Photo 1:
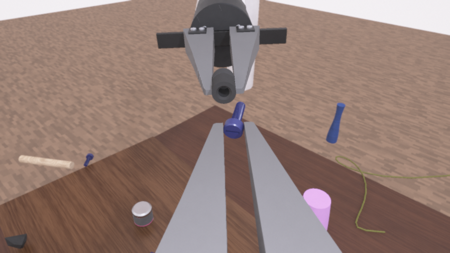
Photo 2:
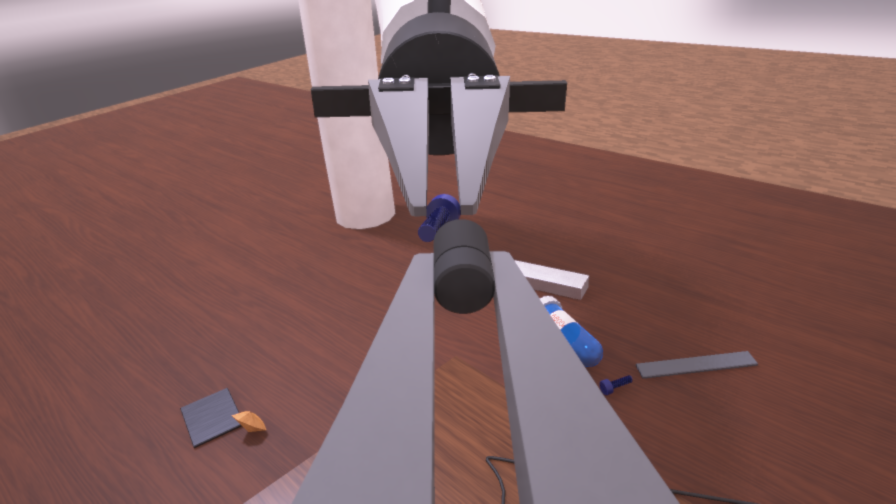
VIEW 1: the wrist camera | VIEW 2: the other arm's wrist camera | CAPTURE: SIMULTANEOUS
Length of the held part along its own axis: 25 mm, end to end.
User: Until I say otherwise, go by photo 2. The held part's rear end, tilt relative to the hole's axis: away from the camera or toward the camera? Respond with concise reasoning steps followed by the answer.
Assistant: Leading end at (426, 233)
20 mm back along its center line: (442, 213)
If it were straight, that would be at (427, 204)
The difference has a component of 8.6 px away from the camera
At about 2.62 px/mm, that's 8.6 / 2.62 = 3.3 mm
Its rear end leans asin(3.3 / 20) = 9° that way, so its leading end points toward the camera
=> Away

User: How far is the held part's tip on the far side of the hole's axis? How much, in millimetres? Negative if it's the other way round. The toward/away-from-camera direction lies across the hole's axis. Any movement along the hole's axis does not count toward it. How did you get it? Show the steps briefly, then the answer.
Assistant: Photo 2: leading end at (426, 233), hole at (460, 243)
Photo 1: leading end at (240, 105), hole at (223, 93)
Let g be the gap along the axis, d the offset away from photo 2's camera, and s the offset to the right in photo 2
s ≈ -10.1 mm
In photo 2 it looks 3.8 mm out along the axis: 0.51 g - 0.86 d - 0.05 s = 3.8
In photo 1 it looks 8.0 mm out along the axis: 0.44 g + 0.9 d - 0.01 s = 8.0
Solving: g = 11.7 mm, d = 3.1 mm
=> +3.1

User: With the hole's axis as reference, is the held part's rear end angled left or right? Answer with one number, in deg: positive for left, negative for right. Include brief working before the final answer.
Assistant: Leading end at (426, 233)
20 mm back along its center line: (442, 213)
If it were straight, that would be at (427, 204)
The difference has a component of 14.9 px right
At about 2.95 px/mm, that's 14.9 / 2.95 = 5.1 mm
Its rear end leans asin(5.1 / 20) = 15° that way, so its leading end points left
=> -15
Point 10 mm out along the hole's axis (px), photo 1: (224, 100)
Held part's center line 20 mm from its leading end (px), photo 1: (234, 126)
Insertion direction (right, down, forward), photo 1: [-0.02, -0.54, 0.84]
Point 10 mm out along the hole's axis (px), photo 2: (459, 226)
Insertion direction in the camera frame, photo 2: [0.02, 0.52, -0.85]
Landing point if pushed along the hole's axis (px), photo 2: (426, 253)
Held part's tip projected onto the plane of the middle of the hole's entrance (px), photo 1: (239, 96)

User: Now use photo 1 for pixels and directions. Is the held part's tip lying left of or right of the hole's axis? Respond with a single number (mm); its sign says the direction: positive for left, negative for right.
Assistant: -9.9
